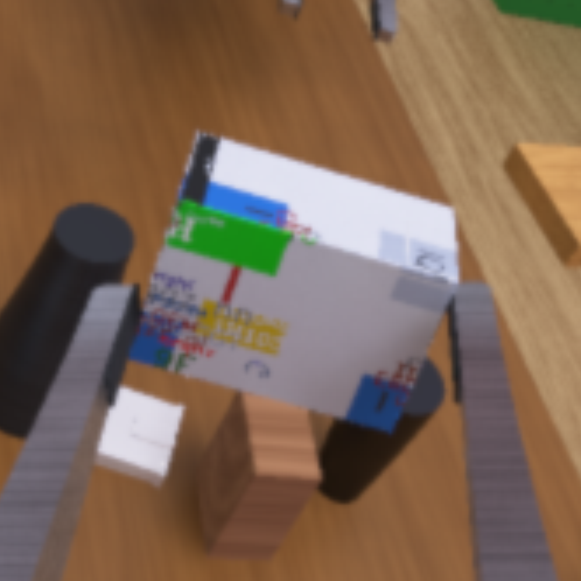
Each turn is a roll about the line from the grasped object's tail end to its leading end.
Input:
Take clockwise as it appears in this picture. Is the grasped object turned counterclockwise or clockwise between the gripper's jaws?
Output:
Clockwise
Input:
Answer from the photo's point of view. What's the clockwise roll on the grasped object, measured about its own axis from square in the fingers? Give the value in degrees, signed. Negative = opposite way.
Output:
20
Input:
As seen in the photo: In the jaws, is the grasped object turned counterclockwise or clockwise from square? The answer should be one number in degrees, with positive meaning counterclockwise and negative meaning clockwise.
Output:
-20
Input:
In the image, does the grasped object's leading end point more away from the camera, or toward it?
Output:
Away
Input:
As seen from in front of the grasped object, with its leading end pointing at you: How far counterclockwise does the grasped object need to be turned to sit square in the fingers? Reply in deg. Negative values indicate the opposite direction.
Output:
-20
